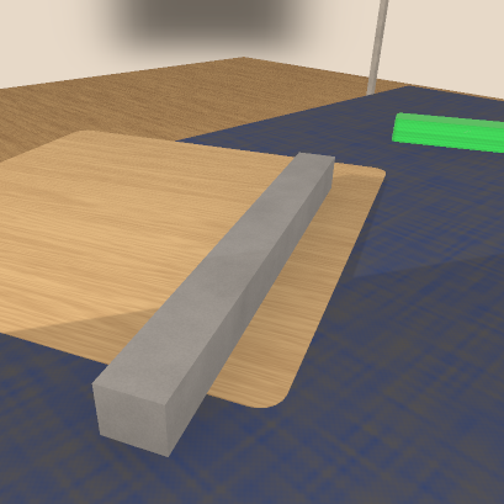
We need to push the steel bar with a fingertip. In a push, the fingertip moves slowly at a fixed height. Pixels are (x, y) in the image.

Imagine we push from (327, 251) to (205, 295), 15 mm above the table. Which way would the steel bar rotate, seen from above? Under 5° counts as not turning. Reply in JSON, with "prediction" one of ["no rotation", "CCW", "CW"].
{"prediction": "CW"}
